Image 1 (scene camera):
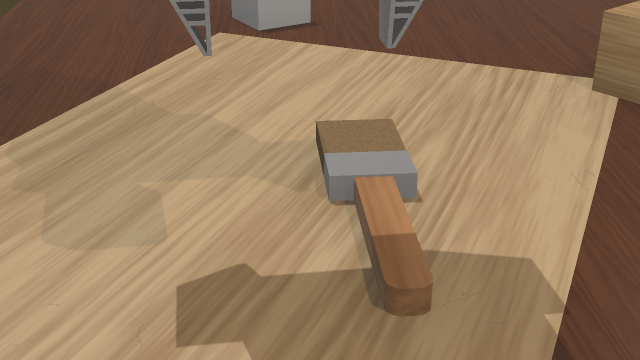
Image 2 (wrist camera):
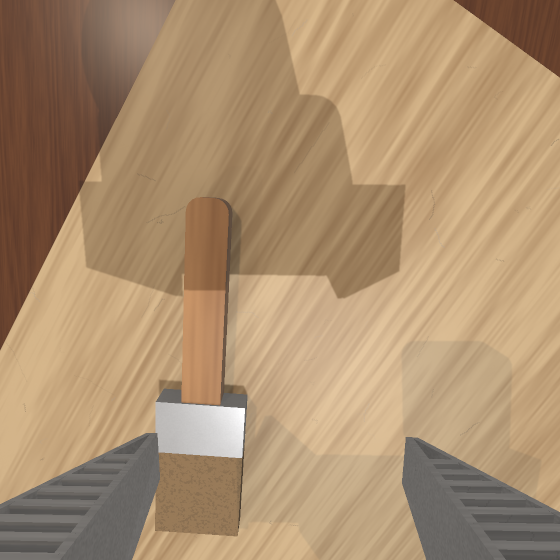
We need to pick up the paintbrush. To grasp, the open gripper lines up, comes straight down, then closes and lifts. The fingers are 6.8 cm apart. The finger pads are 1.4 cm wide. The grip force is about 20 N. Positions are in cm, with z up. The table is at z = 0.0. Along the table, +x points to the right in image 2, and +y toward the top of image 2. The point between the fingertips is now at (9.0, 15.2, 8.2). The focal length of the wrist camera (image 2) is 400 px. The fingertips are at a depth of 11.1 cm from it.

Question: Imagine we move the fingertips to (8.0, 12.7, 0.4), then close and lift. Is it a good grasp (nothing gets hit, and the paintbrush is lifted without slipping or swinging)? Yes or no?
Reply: No

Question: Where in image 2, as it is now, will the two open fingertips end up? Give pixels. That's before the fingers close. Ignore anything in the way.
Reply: (191, 400) and (332, 402)
